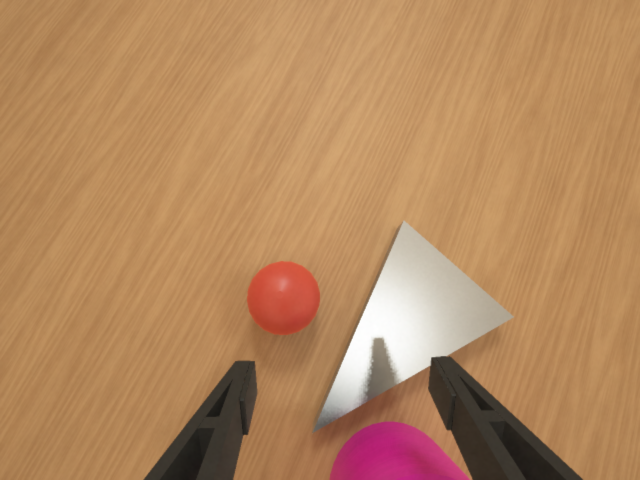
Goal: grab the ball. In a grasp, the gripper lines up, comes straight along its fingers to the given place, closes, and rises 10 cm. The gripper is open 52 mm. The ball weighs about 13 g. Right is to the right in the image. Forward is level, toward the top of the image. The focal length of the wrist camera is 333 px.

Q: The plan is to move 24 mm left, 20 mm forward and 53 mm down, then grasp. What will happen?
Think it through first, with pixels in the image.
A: Open fingertips: [228, 312] and [339, 310]
Their height above the table: 18 mm
Way in: clear.
The fingers overlap it by 13 mm from their tips.
Width at the pads: 32 mm
Once gripped, the pads press on it about 15° from head-on.
Weight: about 13 g
Center of mass: [283, 297]
The pads can hold that.
Answer: It's held firmly, and lifts cleanly.

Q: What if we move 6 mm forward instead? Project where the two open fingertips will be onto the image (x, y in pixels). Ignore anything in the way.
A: [257, 355] and [427, 352]
